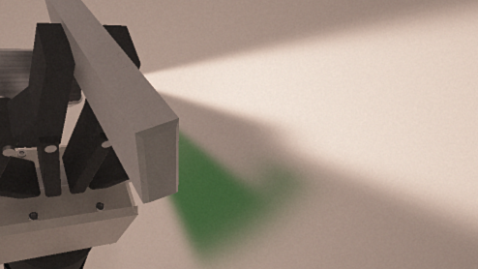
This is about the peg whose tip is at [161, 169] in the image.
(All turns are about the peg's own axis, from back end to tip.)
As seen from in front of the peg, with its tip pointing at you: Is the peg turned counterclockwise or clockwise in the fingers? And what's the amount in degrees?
counterclockwise, 17°

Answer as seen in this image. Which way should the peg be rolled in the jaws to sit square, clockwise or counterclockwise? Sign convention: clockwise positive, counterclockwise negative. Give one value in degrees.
17

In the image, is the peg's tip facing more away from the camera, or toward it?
toward

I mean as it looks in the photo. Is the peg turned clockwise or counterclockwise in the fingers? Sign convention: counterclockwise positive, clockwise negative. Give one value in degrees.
17

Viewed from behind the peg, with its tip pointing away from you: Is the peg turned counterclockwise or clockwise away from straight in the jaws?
clockwise
